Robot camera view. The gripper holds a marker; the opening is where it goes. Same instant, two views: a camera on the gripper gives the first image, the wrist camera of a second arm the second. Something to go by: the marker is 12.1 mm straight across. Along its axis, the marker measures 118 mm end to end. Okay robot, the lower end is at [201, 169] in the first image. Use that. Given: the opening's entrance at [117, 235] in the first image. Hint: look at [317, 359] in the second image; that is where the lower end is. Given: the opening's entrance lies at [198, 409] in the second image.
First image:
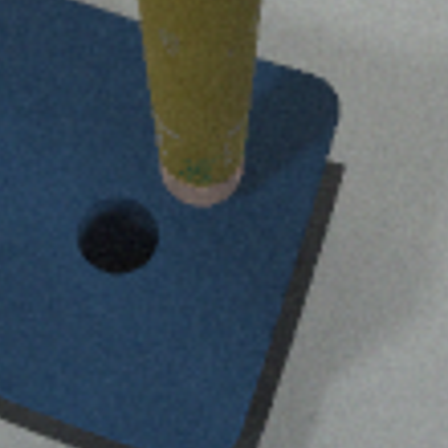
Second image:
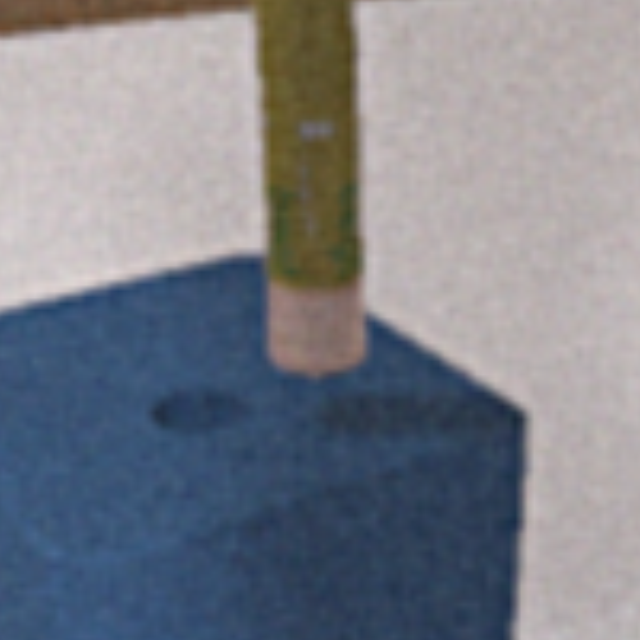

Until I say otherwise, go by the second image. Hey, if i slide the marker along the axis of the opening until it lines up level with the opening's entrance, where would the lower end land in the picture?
[318, 414]
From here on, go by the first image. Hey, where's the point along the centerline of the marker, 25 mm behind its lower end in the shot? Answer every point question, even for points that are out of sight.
[201, 115]
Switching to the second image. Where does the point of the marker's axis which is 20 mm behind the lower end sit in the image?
[313, 211]
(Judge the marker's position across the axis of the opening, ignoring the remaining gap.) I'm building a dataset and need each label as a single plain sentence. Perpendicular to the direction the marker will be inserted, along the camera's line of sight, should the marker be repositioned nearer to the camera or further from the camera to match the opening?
It should be repositioned further from the camera.
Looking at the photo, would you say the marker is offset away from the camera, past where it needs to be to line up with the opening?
No
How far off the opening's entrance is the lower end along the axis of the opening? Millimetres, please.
7.8 mm
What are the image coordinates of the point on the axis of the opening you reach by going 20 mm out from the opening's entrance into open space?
[190, 268]
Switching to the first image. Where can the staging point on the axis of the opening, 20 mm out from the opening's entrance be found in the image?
[105, 204]
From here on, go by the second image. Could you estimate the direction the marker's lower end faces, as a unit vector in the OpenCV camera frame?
[0.12, 0.90, 0.42]
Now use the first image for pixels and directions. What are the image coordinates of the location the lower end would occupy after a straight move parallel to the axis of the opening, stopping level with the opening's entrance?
[201, 183]
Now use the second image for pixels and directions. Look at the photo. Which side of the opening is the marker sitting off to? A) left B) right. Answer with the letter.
B
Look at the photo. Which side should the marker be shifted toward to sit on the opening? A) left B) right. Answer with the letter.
A
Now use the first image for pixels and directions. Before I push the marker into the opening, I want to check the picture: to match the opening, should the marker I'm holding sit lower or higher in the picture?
lower
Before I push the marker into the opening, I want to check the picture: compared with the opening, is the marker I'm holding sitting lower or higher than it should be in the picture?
higher
